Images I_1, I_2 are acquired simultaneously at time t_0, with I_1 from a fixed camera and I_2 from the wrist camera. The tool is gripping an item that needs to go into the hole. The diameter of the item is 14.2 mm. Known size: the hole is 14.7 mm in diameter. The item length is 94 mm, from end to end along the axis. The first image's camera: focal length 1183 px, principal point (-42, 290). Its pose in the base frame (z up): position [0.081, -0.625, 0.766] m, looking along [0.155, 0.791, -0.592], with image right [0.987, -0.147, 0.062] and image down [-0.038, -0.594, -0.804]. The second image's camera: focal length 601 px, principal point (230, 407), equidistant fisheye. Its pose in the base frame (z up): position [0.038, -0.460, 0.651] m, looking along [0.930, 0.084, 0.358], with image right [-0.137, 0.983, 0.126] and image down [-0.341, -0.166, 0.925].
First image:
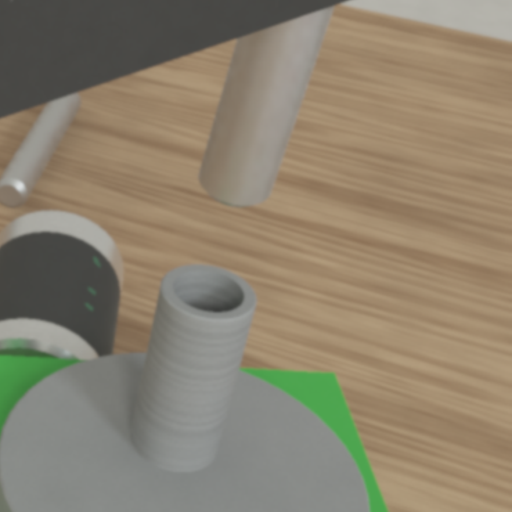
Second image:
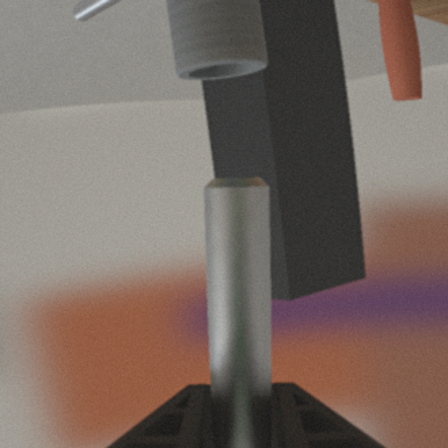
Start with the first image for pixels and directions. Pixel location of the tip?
(232, 191)
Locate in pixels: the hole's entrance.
(208, 290)
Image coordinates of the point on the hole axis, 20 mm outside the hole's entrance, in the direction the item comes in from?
(227, 208)
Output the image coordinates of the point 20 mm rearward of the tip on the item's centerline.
(259, 103)
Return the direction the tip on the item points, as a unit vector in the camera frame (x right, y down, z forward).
[-0.10, 0.74, 0.66]
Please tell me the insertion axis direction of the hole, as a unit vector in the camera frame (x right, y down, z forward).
[-0.06, 0.80, 0.59]
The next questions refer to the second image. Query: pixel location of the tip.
(236, 177)
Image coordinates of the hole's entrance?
(222, 70)
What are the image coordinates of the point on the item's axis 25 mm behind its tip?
(238, 290)
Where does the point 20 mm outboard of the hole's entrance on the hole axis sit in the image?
(234, 159)
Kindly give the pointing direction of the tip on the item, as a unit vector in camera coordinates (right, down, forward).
[-0.03, -0.93, -0.37]
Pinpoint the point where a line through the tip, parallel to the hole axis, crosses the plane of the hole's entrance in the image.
(221, 70)
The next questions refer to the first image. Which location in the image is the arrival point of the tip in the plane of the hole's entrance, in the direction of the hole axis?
(208, 291)
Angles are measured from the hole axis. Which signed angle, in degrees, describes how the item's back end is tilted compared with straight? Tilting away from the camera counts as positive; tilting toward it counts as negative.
-5°
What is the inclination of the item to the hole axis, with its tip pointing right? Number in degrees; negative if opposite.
-3
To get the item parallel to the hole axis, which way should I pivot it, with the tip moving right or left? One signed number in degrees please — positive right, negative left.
3
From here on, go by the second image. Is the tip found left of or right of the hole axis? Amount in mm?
left, 0.1 mm
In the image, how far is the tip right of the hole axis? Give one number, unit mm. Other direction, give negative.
-0.1
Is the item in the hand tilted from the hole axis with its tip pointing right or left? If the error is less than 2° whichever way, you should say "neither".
right
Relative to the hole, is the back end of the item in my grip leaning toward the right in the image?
No
